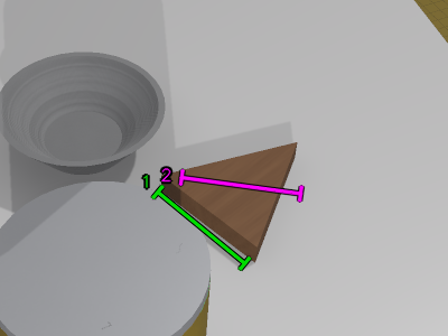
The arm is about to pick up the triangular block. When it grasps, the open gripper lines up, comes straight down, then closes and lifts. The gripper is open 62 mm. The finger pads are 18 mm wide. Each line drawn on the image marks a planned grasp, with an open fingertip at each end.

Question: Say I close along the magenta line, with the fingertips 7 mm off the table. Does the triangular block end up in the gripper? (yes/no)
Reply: no
